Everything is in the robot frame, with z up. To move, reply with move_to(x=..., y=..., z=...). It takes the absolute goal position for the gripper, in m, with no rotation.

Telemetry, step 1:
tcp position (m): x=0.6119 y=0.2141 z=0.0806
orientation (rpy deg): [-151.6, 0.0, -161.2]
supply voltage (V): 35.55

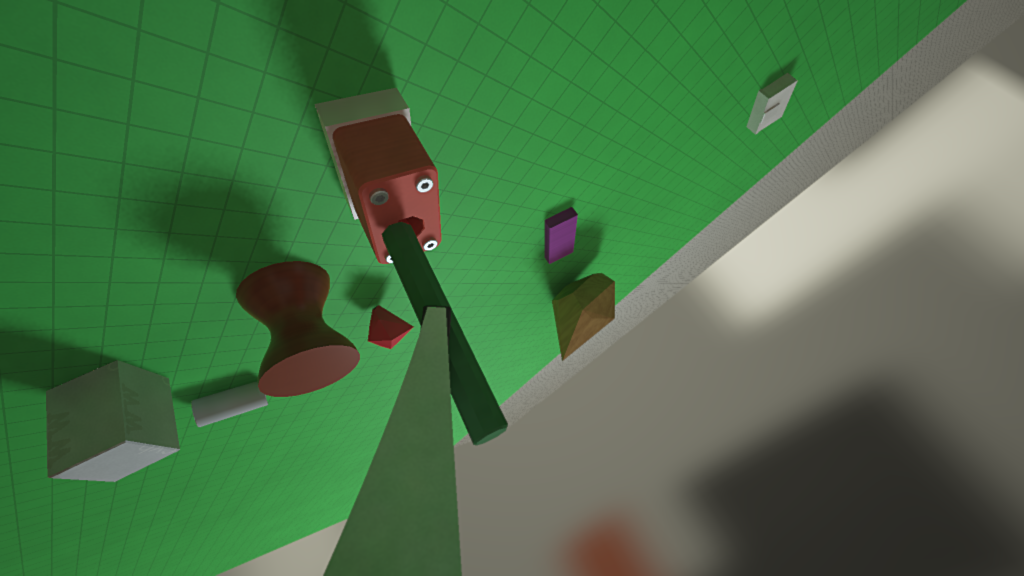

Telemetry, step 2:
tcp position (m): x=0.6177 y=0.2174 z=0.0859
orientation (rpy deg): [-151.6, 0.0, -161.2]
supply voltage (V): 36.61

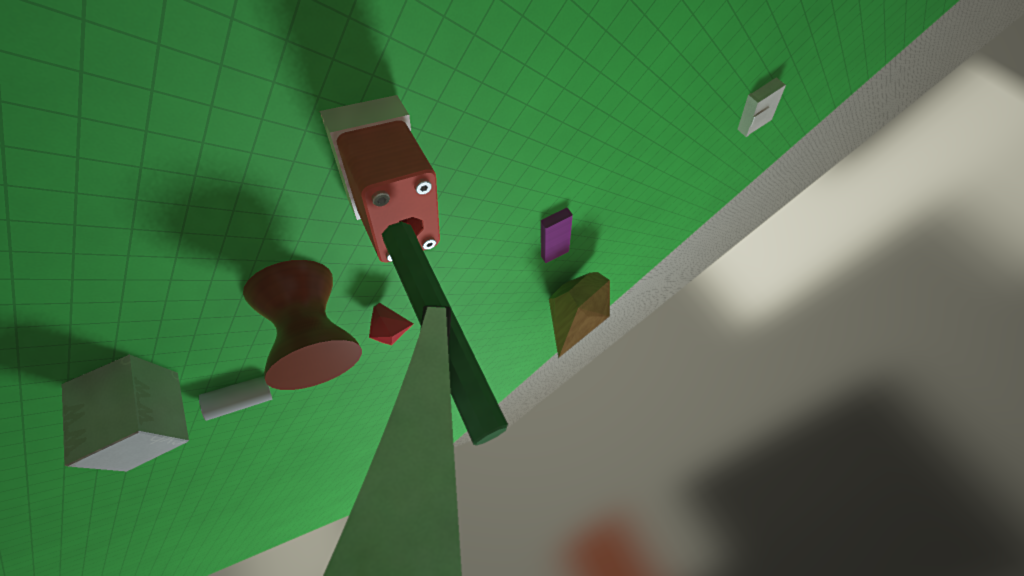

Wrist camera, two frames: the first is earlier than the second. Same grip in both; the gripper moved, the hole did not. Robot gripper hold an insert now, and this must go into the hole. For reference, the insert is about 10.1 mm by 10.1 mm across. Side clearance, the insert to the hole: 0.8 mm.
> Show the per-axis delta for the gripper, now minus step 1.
x=0.0058 y=0.0033 z=0.0053
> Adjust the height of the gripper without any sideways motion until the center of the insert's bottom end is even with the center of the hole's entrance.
move_to(x=0.6177, y=0.2174, z=0.0777)
